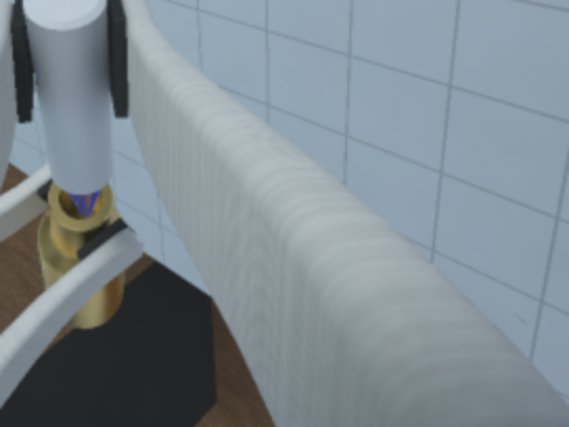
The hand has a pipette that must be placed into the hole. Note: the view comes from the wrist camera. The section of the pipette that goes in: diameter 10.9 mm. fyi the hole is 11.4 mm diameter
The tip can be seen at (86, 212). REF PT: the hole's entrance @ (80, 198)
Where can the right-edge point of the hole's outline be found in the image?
(103, 197)
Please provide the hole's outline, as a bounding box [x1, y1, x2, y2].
[58, 177, 103, 219]
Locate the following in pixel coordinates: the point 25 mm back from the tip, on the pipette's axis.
(80, 149)
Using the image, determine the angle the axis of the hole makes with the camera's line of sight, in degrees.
24
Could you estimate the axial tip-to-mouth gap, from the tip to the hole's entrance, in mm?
17.8
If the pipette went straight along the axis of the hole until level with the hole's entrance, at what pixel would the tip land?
(87, 241)
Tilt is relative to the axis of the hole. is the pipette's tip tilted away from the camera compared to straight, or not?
no
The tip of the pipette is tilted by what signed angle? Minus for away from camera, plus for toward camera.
+7°
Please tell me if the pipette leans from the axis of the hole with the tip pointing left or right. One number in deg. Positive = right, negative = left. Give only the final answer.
2
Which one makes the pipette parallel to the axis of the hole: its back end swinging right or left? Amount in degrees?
2° right
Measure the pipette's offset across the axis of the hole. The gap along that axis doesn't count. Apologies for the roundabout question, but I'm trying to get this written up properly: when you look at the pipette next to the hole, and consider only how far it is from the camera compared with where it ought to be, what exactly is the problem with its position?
It's too close to the camera
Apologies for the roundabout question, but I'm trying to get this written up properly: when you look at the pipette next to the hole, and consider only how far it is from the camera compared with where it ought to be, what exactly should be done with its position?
Move it farther from the camera
